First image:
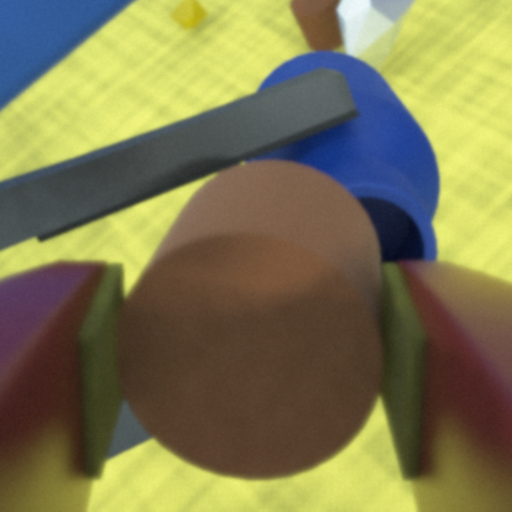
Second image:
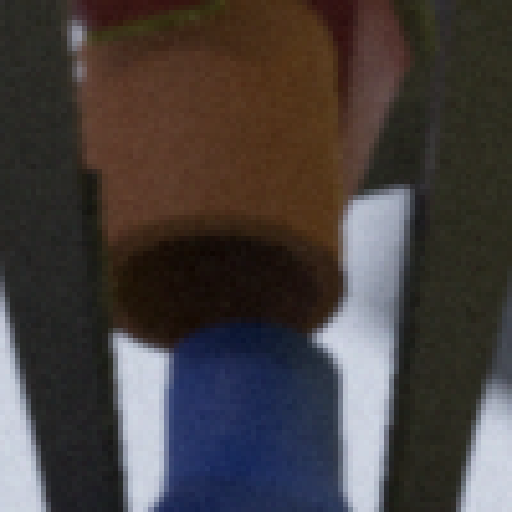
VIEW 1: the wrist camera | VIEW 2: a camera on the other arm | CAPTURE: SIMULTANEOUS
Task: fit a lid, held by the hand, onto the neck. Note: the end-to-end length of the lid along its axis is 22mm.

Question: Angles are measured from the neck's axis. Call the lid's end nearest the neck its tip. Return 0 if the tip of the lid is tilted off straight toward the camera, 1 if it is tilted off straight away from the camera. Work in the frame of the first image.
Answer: 1

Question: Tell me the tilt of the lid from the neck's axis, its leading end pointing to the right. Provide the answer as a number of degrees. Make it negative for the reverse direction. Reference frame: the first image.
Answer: 7

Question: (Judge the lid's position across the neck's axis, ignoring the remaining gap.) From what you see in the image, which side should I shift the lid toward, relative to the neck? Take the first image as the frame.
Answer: The right

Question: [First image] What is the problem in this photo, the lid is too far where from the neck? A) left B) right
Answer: A
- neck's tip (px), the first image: (364, 254)
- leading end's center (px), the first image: (273, 261)
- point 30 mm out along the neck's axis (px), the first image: (411, 402)
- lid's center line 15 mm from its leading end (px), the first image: (256, 323)
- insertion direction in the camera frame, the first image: [0.00, -0.27, 0.96]
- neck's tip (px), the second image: (255, 377)
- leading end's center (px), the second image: (217, 294)
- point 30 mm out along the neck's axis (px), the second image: (256, 107)
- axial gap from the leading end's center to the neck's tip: 1 mm
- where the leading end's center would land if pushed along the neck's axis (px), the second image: (217, 308)
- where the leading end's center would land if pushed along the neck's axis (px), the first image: (273, 256)

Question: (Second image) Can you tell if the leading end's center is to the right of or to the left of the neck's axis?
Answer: left

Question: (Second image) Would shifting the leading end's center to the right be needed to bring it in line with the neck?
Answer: yes
